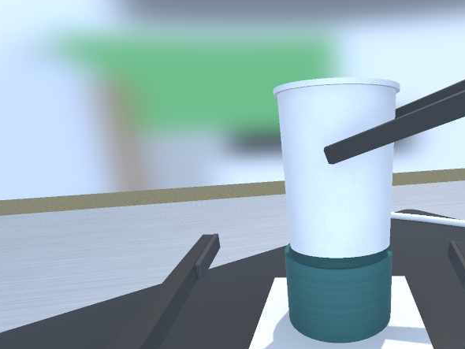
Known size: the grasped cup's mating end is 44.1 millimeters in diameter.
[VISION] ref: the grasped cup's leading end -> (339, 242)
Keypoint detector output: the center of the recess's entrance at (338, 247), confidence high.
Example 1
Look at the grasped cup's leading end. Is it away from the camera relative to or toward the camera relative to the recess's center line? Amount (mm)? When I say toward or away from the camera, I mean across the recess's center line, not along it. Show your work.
Bottom at (339, 242), recess at (338, 247)
Gap along the axis ≈ 4.7 mm
Pushed straight in, it lands at (339, 252)
Its miss has a component of 5.6 px toward the camera
Scale that way ≈ 0.81 px/mm
Offset = 5.6 / 0.81 = 6.9 mm
Final answer: toward, 6.9 mm
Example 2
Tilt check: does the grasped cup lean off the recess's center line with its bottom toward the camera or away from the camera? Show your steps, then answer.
If it were straight, the grasped cup would be seen about 69° from end-on
It's seen about 75° from end-on
Its rear end leans 75 - 69 = 6° away from the camera, so its bottom points toward the camera
Final answer: toward
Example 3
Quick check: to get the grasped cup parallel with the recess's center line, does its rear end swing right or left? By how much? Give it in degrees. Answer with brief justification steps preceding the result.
Bottom at (339, 242)
50 mm back along its center line: (337, 127)
If it were straight, that would be at (337, 127)
The difference has a component of 0.2 px left
At about 2.43 px/mm, that's 0.2 / 2.43 = 0.1 mm
Its rear end leans asin(0.1 / 50) = 0° that way
Final answer: 0°
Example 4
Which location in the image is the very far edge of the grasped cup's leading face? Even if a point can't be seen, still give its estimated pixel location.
(339, 231)
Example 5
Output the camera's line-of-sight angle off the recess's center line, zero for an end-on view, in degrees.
68°
